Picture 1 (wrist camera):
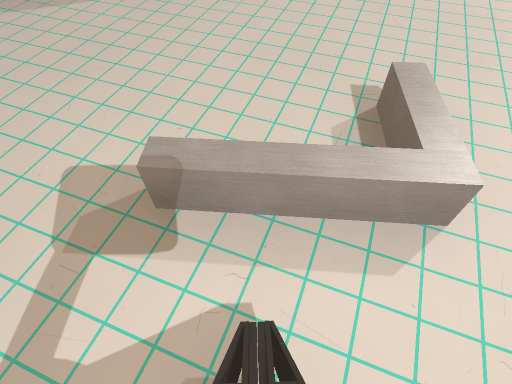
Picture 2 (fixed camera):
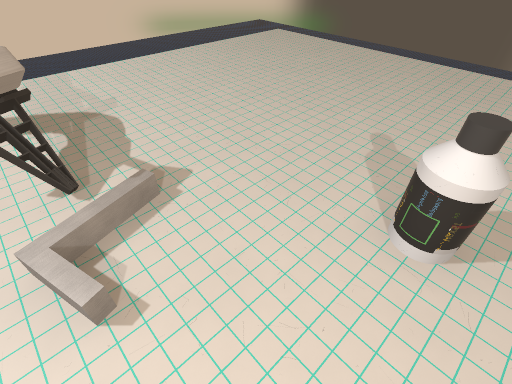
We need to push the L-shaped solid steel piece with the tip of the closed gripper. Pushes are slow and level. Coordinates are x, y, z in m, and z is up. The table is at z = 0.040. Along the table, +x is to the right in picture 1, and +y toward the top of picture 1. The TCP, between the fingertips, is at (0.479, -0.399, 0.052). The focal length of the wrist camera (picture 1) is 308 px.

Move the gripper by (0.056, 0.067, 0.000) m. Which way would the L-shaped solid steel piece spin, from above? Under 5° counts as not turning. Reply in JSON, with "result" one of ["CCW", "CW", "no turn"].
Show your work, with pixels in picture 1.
The push goes from (257, 337) to (377, 180).
In picture 1, it goes mostly up.
The center of mass is at (342, 160). Projected to the push's height, it's at (341, 164).
The push's line passes right of the center of mass.
Pushing up, right of the center of mass, turns it counterclockwise.
Answer: {"result": "CCW"}

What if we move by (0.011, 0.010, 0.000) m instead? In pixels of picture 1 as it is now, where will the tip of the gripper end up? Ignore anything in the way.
(289, 306)

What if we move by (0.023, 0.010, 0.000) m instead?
(323, 306)

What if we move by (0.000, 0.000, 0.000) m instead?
(257, 336)
